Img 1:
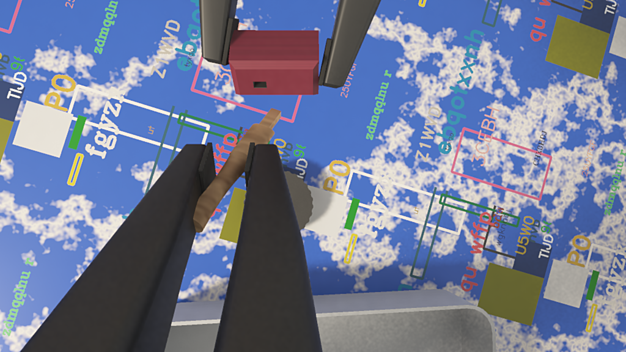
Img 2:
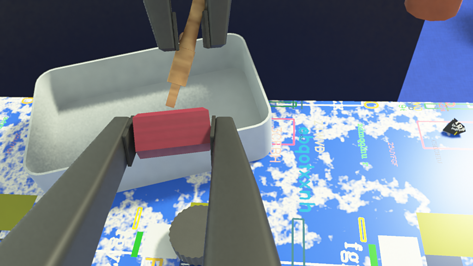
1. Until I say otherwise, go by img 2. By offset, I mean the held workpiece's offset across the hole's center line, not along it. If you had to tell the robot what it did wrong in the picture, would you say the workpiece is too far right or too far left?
I'd say it's too far left.
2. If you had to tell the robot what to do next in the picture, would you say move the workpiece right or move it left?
I'd say move it right.
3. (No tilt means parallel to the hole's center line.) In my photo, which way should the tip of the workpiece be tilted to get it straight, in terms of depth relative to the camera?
Toward the camera
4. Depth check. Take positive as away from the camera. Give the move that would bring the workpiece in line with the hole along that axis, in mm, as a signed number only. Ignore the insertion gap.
-7.6
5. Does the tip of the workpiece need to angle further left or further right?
Further right
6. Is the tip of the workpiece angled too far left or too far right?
Too far left
